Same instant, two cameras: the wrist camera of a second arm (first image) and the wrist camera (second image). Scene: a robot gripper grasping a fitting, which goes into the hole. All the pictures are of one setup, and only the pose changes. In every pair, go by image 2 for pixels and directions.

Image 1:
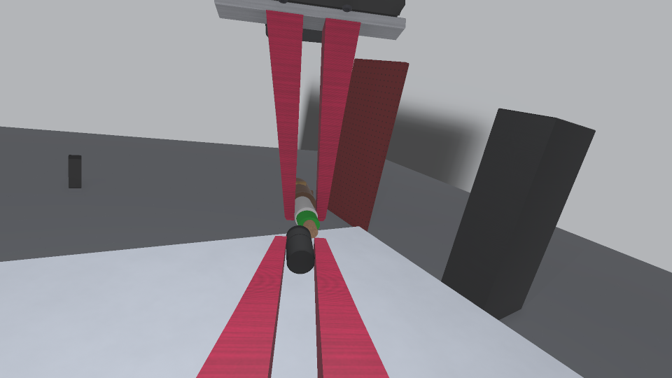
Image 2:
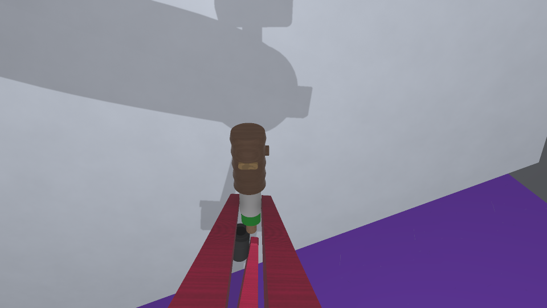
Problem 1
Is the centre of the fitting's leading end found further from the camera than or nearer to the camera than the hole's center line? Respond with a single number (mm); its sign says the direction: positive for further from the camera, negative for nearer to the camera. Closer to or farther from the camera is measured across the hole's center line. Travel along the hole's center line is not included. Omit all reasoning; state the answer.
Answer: -0.8

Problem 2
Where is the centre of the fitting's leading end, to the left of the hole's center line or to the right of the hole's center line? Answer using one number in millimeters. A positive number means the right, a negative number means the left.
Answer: 6.6

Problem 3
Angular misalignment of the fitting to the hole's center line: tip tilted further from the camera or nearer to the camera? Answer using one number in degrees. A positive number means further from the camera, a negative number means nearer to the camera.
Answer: 0

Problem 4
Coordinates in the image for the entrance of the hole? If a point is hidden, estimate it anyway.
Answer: (240, 230)

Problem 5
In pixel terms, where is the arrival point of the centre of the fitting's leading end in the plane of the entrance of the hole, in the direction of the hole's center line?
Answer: (251, 232)

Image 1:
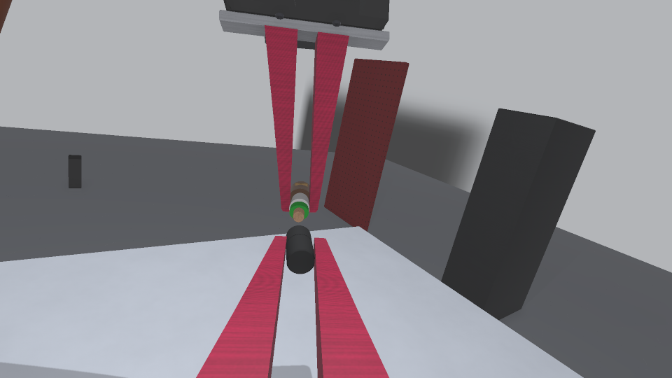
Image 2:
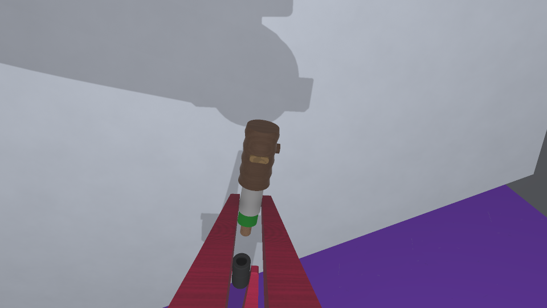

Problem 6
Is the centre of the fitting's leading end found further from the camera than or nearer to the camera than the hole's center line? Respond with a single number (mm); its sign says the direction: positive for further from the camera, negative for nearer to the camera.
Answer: 1.0

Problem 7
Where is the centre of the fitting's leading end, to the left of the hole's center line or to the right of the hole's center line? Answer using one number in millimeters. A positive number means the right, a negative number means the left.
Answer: 1.3

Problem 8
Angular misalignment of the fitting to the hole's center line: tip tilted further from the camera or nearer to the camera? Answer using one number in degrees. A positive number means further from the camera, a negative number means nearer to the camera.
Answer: -6

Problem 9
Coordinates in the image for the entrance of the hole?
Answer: (241, 260)

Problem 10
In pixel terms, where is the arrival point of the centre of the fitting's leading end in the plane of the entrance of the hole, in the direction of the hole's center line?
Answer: (243, 259)
